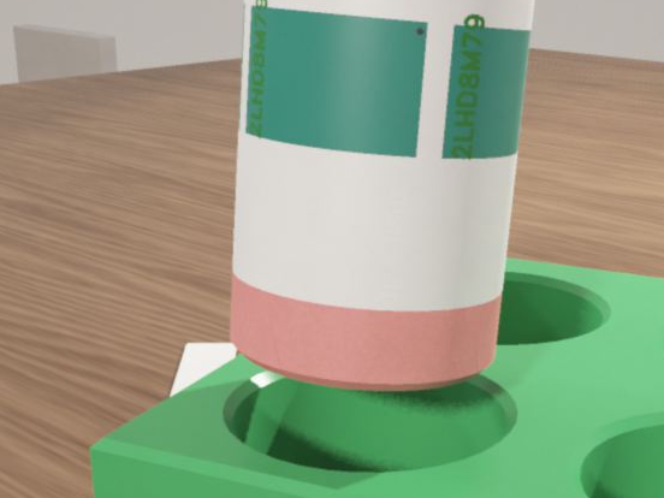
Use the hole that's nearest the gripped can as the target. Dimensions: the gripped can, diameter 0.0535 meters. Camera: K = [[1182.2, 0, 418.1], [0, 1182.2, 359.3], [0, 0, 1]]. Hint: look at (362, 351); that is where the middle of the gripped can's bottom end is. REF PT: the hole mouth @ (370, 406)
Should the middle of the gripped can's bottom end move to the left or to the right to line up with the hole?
Right
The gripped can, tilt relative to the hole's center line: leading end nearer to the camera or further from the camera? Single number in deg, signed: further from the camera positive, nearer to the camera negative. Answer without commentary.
-4
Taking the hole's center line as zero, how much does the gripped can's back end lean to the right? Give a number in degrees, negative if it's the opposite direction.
4
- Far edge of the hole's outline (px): (370, 357)
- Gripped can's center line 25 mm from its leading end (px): (371, 230)
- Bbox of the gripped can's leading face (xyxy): [240, 319, 483, 390]
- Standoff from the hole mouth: 12.3 mm
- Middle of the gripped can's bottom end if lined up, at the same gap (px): (371, 351)
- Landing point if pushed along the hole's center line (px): (362, 407)
